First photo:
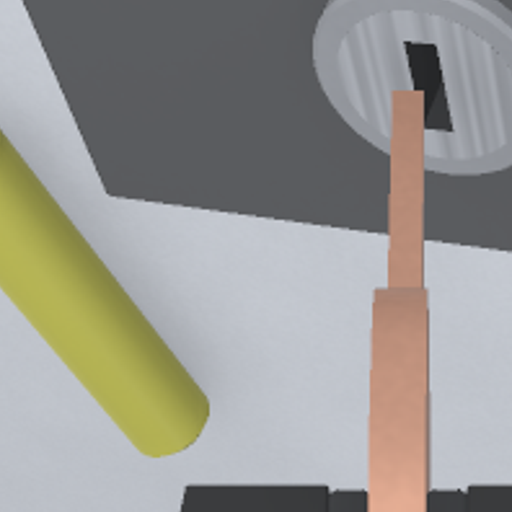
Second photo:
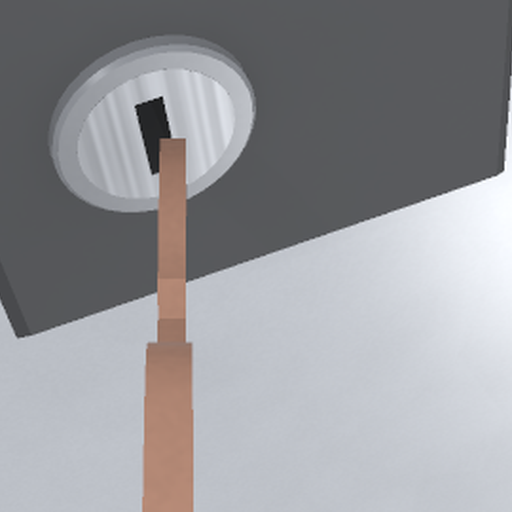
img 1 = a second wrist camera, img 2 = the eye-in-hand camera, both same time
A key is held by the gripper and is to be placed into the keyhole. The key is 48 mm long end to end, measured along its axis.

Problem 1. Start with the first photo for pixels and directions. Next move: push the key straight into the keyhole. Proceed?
No. Tilt the key's rear end 15.0° left and 9.8° away from the camera, pivoting on its tip. Turn it 8.1° counterclockwise, as seen from its rear end. Move the key 0.8 mm right. Then guide it straight in.
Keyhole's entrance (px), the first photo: x=429, y=87
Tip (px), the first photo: x=409, y=105
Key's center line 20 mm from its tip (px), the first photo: x=405, y=315
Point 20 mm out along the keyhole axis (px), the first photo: x=340, y=300
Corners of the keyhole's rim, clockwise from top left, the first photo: x=403, y=40, x=436, y=44, x=453, y=132, x=422, y=128
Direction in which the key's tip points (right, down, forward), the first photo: [0.00, -0.86, 0.51]
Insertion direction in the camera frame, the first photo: [0.30, -0.86, 0.42]
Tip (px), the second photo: x=173, y=148
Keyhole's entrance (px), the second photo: x=156, y=136
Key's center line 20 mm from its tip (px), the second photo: x=172, y=345
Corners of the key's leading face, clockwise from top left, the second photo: x=160, y=138, x=186, y=138, x=186, y=158, x=161, y=158
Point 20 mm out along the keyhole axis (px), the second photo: x=229, y=308
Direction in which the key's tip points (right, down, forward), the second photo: [0.00, -0.88, 0.48]
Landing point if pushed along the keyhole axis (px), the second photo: x=166, y=133
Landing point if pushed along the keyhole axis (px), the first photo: x=417, y=86
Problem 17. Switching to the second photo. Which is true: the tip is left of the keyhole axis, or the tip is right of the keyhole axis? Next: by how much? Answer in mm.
Right, 0.9 mm
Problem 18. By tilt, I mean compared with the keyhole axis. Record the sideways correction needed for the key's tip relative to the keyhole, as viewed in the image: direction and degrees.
Left, 17.8°
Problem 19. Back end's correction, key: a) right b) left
a
